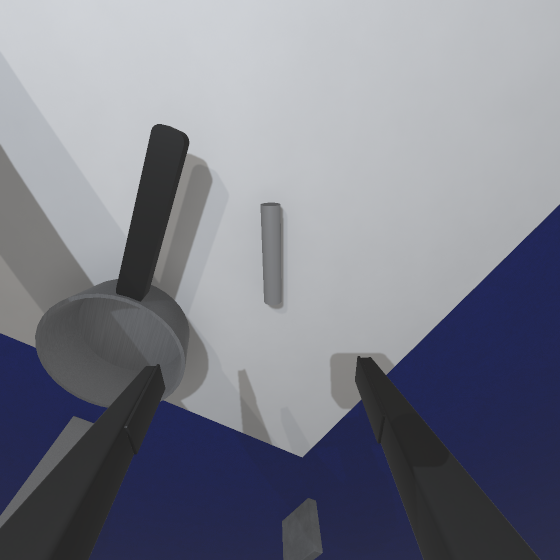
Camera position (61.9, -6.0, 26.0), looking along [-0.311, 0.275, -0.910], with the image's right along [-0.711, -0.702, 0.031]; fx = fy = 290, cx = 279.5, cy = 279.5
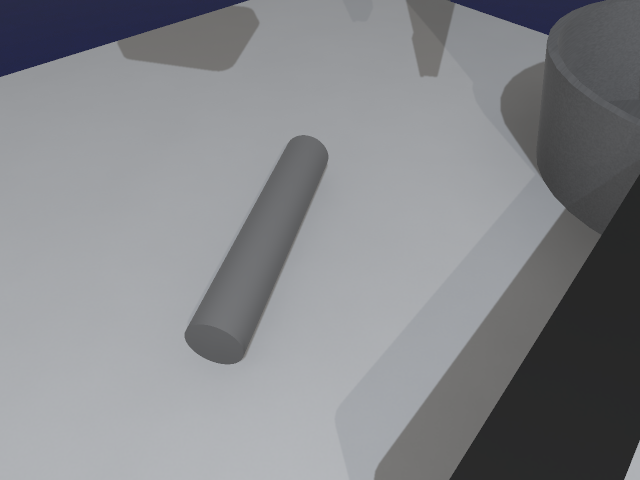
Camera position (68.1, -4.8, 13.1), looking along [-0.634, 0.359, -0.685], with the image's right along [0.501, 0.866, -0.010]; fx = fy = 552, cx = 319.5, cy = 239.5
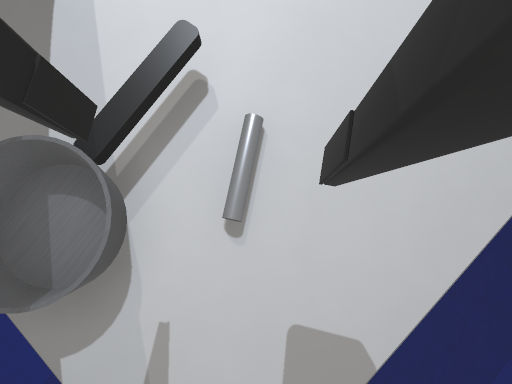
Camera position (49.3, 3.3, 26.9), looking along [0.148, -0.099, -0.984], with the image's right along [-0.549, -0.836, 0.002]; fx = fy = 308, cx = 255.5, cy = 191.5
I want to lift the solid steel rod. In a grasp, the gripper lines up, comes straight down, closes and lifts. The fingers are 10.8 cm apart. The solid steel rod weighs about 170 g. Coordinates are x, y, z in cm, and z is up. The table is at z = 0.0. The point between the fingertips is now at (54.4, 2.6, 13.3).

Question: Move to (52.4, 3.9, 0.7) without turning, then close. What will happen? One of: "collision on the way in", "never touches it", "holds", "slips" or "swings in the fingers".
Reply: holds

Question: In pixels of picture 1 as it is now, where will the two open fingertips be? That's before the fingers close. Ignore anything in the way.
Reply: (215, 303) and (324, 299)

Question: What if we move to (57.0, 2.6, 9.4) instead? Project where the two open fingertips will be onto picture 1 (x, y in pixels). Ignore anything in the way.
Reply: (150, 313) and (315, 307)

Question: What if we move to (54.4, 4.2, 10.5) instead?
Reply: (162, 359) and (325, 353)

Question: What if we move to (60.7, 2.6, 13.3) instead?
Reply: (55, 308) and (276, 300)

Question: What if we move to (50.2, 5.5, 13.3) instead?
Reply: (192, 437) and (363, 429)

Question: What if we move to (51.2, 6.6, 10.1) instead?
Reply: (181, 398) and (329, 392)

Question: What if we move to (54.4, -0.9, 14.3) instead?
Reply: (197, 351) and (415, 342)

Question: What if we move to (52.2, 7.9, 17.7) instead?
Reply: (106, 526) and (326, 515)

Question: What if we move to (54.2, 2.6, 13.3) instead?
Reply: (166, 378) and (358, 370)
